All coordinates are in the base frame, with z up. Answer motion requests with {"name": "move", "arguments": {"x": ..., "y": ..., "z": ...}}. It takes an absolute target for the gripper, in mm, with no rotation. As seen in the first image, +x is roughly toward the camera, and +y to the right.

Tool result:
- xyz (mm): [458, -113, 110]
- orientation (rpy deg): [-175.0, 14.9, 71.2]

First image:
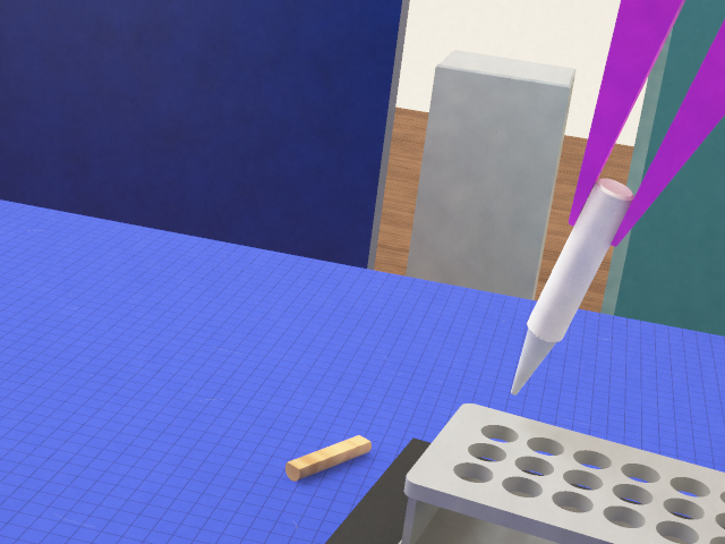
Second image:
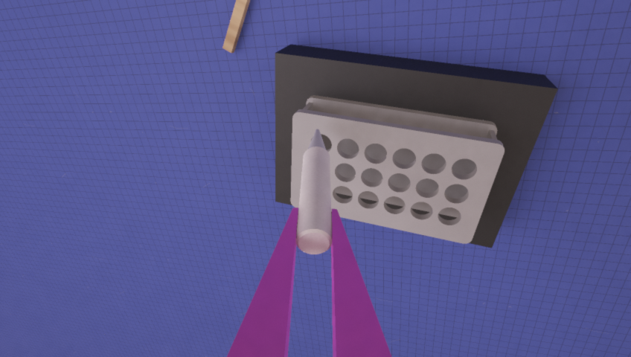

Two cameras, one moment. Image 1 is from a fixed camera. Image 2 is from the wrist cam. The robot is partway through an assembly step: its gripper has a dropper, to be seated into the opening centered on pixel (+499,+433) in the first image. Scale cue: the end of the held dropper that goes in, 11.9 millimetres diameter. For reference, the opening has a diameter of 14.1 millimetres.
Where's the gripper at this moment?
[458, -113, 110]
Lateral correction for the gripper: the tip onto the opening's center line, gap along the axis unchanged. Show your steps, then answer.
Now at [458, -113, 110]
Move by [13, -5, 0]
x: 458 + 13 = 471
y: -113 - 5 = -118
z: 110 + 0 = 110
Answer: {"name": "move", "arguments": {"x": 471, "y": -118, "z": 110}}
